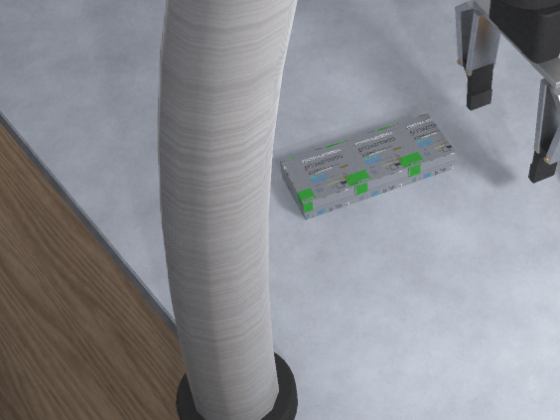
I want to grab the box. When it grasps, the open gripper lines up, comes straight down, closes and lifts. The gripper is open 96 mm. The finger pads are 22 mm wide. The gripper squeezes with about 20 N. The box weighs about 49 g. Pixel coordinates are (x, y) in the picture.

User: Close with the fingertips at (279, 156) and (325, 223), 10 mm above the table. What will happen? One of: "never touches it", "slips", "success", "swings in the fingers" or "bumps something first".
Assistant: success
